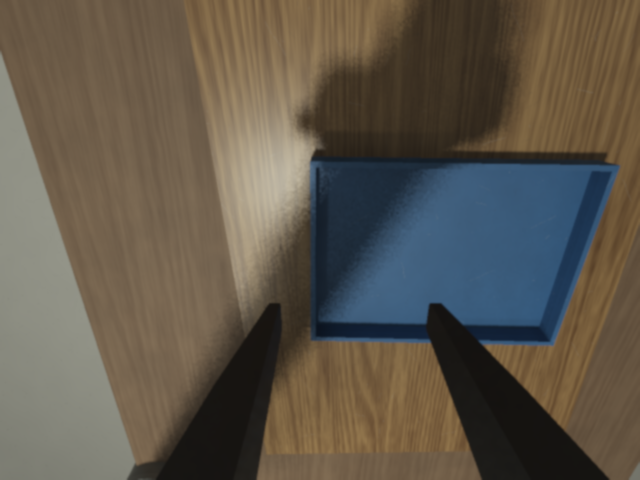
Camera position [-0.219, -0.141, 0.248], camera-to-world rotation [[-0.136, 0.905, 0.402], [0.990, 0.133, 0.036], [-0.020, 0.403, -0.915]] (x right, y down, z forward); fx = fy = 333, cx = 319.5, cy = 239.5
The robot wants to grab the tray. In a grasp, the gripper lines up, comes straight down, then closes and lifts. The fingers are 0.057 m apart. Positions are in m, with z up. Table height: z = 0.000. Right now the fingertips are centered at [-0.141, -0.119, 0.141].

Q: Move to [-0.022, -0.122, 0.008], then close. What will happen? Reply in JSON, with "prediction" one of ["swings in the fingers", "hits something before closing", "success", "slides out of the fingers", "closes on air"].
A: {"prediction": "hits something before closing"}
